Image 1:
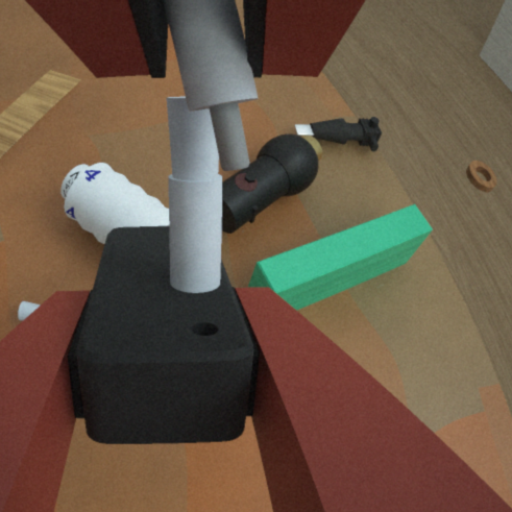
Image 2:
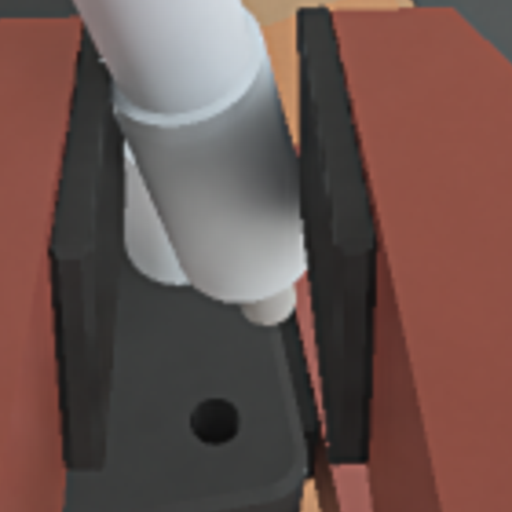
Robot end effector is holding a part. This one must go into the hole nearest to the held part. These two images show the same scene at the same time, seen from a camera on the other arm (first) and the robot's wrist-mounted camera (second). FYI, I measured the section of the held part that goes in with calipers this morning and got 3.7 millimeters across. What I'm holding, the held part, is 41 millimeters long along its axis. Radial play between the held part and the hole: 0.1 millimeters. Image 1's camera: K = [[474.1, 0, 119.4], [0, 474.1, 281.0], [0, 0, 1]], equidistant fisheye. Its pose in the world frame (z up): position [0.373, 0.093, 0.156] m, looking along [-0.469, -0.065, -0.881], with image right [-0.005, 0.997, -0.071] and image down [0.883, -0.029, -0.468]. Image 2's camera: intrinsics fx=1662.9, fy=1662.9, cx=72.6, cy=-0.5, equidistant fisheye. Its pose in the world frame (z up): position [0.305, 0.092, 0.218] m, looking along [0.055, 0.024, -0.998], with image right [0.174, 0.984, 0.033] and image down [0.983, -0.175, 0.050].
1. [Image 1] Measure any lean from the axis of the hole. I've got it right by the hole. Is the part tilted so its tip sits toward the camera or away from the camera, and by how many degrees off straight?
Tip toward the camera, 5°
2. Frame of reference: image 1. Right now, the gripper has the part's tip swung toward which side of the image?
Right
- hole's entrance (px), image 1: (204, 328)
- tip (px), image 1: (235, 168)
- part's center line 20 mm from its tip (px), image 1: (203, 17)
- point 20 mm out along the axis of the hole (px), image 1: (207, 194)
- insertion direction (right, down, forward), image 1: [0.05, 0.92, 0.40]
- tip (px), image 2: (269, 303)
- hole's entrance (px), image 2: (215, 421)
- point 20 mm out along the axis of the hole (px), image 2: (213, 320)
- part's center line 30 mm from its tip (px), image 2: (170, 27)
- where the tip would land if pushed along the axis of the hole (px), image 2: (262, 425)
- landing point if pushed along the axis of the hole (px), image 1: (230, 331)
